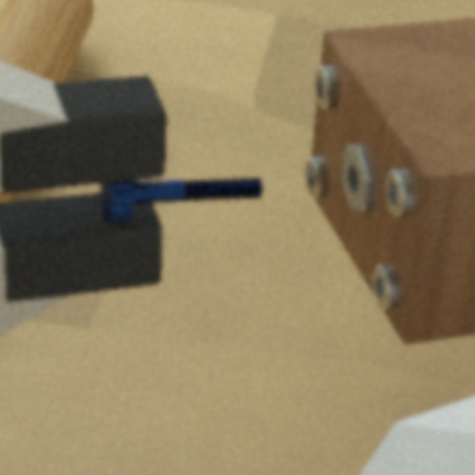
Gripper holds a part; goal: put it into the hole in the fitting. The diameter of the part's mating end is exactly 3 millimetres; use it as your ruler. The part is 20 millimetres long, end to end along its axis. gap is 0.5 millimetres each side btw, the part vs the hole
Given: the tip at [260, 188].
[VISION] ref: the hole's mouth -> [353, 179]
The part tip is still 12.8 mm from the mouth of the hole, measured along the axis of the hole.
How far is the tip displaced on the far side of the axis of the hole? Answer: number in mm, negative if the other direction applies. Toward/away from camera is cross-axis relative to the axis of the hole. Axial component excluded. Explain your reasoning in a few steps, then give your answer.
Tip at [260, 188], hole at [353, 179]
Gap along the axis ≈ 12.8 mm
Pushed straight in, it lands at [353, 177]
Its miss has a component of 0.2 px nearer to the camera
Scale that way ≈ 2.66 px/mm
Offset = 0.2 / 2.66 = 0.1 mm
Final answer: -0.1

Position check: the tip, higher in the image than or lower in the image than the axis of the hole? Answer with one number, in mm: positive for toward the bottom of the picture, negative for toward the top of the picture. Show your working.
Tip at [260, 188], hole at [353, 179]
Gap along the axis ≈ 12.8 mm
Pushed straight in, it lands at [353, 177]
Its miss has a component of 2.0 px toward the top of the picture
Scale that way ≈ 7.68 px/mm
Offset = 2.0 / 7.68 = 0.3 mm
Final answer: -0.3

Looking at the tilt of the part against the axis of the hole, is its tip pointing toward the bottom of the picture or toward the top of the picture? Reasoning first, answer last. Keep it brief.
Tip at [260, 188]
20 mm back along its center line: [108, 193]
If it were straight, that would be at [109, 205]
The difference has a component of 11.6 px toward the top of the picture
At about 8.02 px/mm, that's 11.6 / 8.02 = 1.4 mm
Its rear end leans asin(1.4 / 20) = 4° that way, so its tip points toward the bottom of the picture
Final answer: down

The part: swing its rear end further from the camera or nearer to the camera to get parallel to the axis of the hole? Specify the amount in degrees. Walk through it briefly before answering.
If it were straight, the part would be seen about 73° from end-on
It's seen about 71° from end-on
Its rear end leans 73 - 71 = 2° nearer to the camera, so its tip points further from the camera
Final answer: further, 2°

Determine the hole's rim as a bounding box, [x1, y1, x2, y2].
[347, 164, 358, 194]

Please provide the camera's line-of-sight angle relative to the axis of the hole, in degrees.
70°

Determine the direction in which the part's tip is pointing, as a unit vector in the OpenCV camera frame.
[0.95, -0.07, 0.29]

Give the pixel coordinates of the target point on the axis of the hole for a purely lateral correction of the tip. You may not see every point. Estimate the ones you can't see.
[260, 190]
